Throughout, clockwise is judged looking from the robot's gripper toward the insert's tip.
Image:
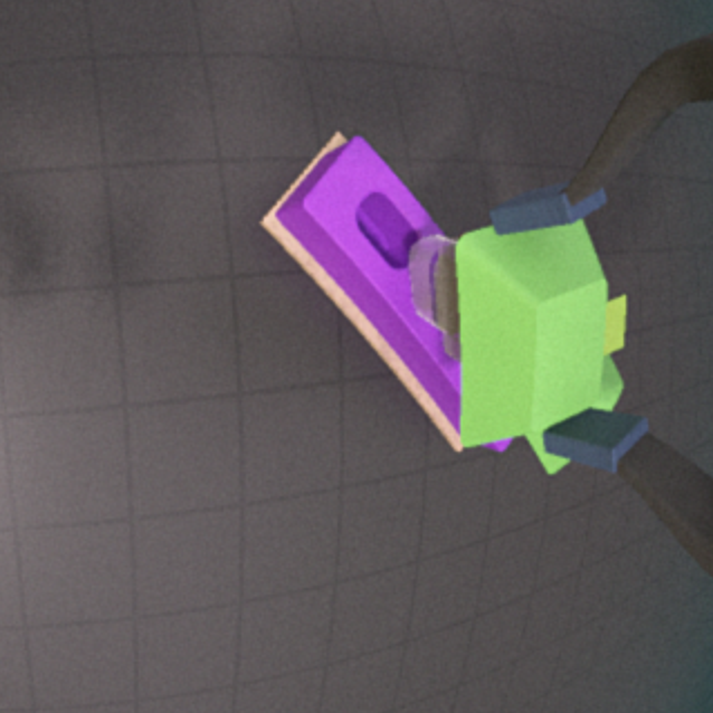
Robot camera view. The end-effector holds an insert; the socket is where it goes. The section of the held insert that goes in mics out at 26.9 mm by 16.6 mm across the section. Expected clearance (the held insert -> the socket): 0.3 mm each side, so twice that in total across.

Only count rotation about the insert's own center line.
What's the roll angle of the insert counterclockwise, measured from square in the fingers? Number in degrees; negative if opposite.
-7
